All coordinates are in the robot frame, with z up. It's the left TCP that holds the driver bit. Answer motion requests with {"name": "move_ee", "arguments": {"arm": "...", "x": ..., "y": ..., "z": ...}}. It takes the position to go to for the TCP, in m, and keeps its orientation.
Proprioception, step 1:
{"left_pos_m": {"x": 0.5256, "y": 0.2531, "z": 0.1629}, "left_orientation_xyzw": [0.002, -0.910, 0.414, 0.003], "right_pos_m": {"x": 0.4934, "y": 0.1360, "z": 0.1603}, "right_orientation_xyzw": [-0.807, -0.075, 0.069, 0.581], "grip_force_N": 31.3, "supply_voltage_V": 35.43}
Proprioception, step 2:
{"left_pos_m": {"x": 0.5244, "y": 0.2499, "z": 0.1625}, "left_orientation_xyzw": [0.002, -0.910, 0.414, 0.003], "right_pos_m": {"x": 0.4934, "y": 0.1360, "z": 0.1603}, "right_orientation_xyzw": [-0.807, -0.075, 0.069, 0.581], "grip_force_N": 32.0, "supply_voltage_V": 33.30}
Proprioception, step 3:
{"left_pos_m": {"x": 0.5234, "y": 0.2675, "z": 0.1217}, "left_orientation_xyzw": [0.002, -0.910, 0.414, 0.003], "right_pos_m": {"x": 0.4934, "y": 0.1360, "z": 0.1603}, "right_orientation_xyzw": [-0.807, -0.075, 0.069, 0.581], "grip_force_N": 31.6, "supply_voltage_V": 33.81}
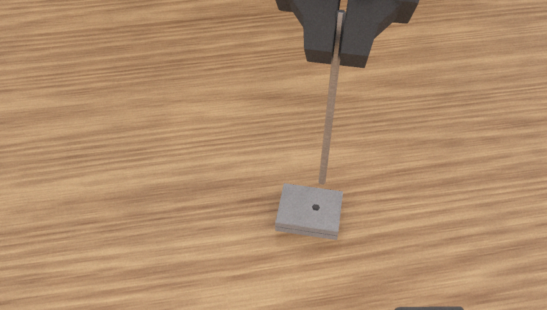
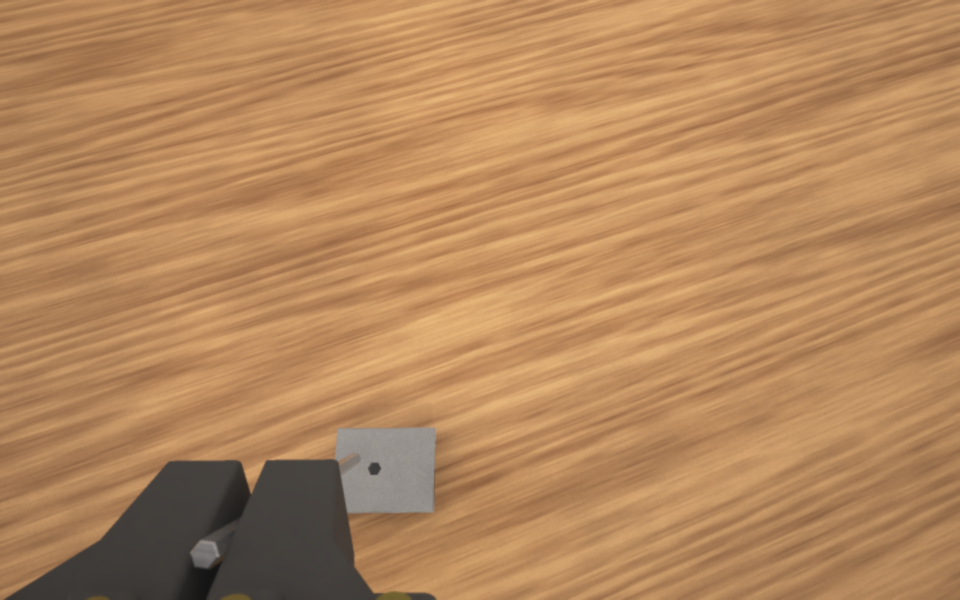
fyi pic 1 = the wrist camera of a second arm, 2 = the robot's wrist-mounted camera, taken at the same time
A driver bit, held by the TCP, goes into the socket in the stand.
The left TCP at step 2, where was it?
{"x": 0.5244, "y": 0.2499, "z": 0.1625}
